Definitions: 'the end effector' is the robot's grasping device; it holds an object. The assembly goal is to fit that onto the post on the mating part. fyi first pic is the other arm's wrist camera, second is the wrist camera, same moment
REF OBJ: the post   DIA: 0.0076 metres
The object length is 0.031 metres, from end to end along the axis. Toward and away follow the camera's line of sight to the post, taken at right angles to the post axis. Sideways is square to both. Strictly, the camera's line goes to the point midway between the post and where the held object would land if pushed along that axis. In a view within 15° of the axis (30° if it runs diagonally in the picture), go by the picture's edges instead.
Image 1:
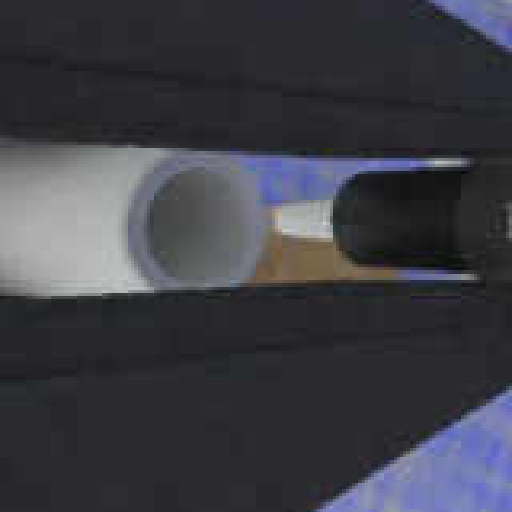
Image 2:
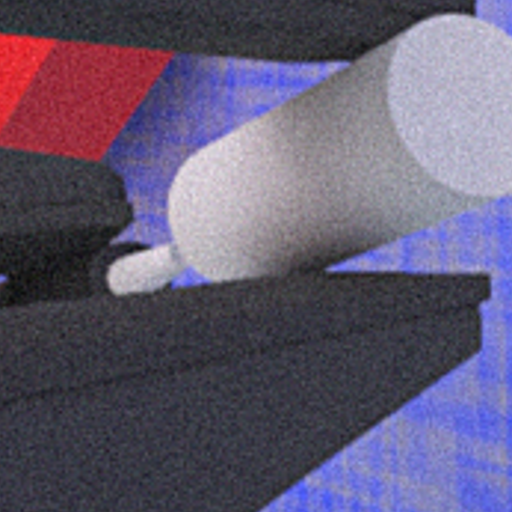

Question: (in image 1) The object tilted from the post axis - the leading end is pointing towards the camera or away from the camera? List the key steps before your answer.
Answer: Leading end at [199, 226]
20 mm back along its center line: [12, 217]
If it were straight, that would be at [32, 225]
The difference has a component of 20.1 px towards the camera
At about 13.13 px/mm, that's 20.1 / 13.13 = 1.5 mm
Its back end leans asin(1.5 / 20) = 4° that way, so its leading end points away from the camera
Answer: away
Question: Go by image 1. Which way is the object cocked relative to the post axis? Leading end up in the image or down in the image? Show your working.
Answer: Leading end at [199, 226]
20 mm back along its center line: [12, 217]
If it were straight, that would be at [32, 225]
The difference has a component of 8.0 px up in the image
At about 12.43 px/mm, that's 8.0 / 12.43 = 0.6 mm
Its back end leans asin(0.6 / 20) = 2° that way, so its leading end points down in the image
Answer: down
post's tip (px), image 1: [288, 219]
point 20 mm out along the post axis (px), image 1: [109, 219]
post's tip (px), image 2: [182, 254]
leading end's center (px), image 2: [249, 216]
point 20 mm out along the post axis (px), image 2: [322, 186]
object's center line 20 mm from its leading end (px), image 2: [385, 149]
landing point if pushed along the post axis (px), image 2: [184, 248]
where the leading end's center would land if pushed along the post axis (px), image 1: [290, 226]
